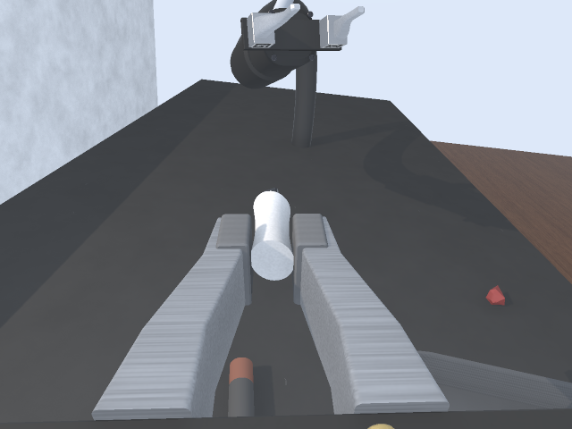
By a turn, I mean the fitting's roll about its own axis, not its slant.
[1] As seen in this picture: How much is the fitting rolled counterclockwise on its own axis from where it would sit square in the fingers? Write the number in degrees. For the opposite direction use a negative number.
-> 19
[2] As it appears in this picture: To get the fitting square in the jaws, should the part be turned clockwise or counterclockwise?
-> Clockwise
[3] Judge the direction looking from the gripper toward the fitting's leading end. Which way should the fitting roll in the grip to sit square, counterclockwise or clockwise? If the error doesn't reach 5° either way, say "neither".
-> Clockwise
